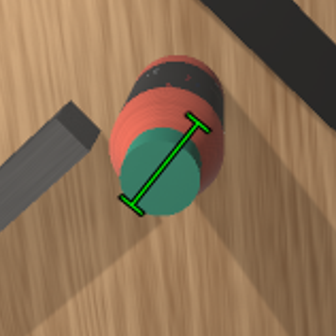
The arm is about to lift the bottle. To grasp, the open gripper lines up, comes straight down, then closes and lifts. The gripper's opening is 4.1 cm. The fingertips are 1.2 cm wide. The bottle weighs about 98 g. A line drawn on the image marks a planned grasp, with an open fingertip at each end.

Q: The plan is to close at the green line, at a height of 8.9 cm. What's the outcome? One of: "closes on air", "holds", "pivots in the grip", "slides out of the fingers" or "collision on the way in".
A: holds
